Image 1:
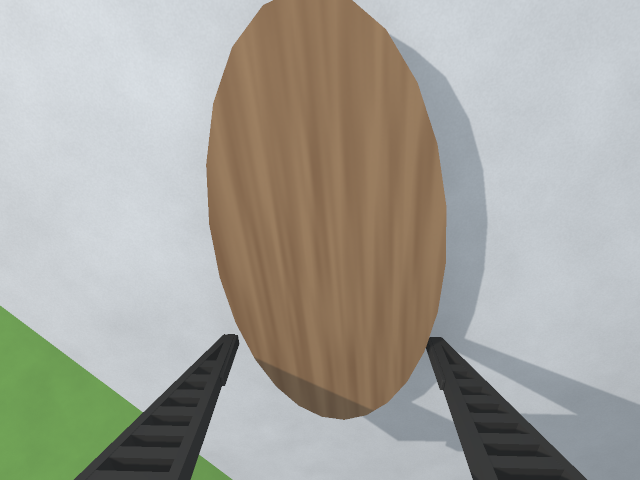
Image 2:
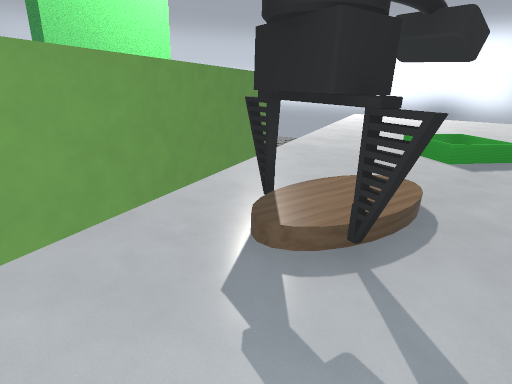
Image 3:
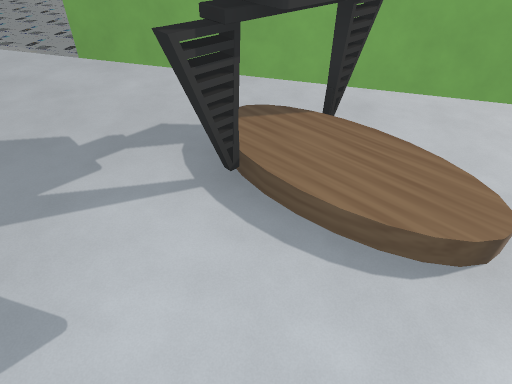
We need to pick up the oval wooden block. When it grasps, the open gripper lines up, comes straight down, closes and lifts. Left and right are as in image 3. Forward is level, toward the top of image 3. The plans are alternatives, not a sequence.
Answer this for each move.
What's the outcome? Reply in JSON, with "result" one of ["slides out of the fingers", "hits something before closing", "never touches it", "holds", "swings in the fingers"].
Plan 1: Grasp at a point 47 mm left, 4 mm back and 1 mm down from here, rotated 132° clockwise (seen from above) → {"result": "never touches it"}
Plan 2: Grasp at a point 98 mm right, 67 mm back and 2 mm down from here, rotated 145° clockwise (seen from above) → {"result": "slides out of the fingers"}
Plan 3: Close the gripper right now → {"result": "holds"}
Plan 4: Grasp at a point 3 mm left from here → {"result": "holds"}
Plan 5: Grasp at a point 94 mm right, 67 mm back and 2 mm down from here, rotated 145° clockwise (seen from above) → {"result": "slides out of the fingers"}
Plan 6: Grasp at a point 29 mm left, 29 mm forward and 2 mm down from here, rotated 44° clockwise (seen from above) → {"result": "hits something before closing"}
